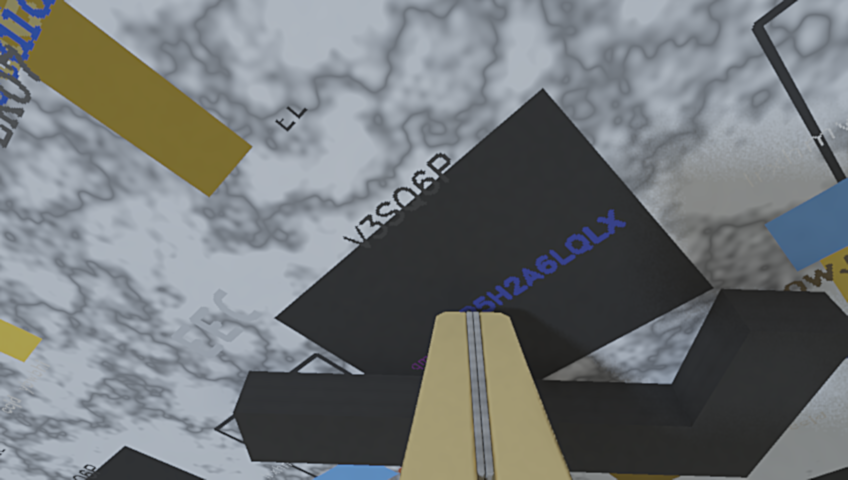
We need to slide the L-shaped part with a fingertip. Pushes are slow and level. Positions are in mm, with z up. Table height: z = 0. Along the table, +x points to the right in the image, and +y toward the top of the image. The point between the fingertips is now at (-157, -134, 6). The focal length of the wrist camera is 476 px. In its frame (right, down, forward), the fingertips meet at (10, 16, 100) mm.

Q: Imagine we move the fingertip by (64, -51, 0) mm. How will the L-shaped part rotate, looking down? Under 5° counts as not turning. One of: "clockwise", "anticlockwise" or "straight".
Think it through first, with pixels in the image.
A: The push goes from (472, 318) to (697, 454).
In the image, it goes mostly right.
The center of mass is at (545, 413).
The push's line passes above the center of mass.
Pushing right, above the center of mass, turns it clockwise.
Answer: clockwise

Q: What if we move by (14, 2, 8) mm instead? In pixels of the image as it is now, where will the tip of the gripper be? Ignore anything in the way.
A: (547, 343)

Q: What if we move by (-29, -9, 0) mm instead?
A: (339, 344)

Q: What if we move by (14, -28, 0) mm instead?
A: (521, 399)

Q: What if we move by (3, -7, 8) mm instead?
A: (487, 370)
